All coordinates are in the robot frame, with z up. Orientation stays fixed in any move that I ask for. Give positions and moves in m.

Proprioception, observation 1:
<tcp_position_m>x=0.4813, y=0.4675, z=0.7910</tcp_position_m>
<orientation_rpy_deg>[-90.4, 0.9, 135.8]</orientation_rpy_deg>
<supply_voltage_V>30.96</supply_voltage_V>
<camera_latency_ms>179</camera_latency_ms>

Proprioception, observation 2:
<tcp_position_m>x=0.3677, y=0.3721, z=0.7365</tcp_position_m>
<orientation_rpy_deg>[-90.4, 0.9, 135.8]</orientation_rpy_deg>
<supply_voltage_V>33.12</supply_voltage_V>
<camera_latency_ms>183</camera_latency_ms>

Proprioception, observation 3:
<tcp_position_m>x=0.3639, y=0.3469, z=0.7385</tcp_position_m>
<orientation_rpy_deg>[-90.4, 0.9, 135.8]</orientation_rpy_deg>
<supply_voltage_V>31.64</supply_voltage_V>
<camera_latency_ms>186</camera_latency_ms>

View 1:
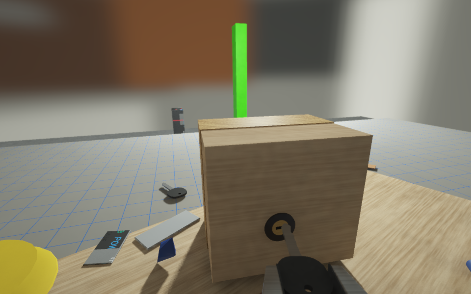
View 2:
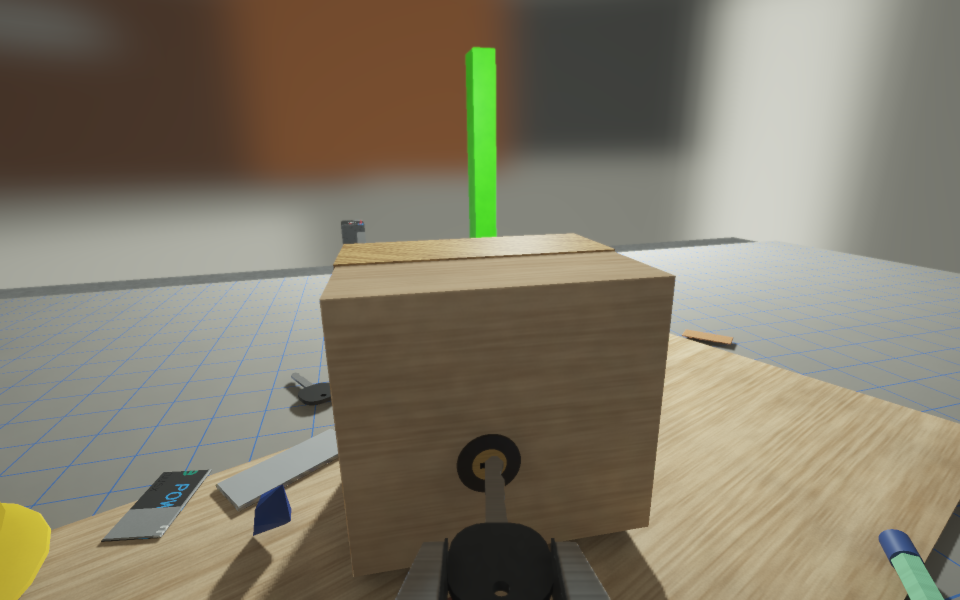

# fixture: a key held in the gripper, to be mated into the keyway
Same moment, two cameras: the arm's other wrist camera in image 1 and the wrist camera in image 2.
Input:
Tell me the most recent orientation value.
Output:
[-90.4, 0.9, 135.8]

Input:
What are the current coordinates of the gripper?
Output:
x=0.3639, y=0.3469, z=0.7385

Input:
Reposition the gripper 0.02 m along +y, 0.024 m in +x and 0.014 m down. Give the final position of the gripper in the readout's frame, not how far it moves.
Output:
x=0.3879, y=0.3669, z=0.7245

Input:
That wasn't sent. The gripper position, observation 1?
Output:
x=0.4813, y=0.4675, z=0.7910
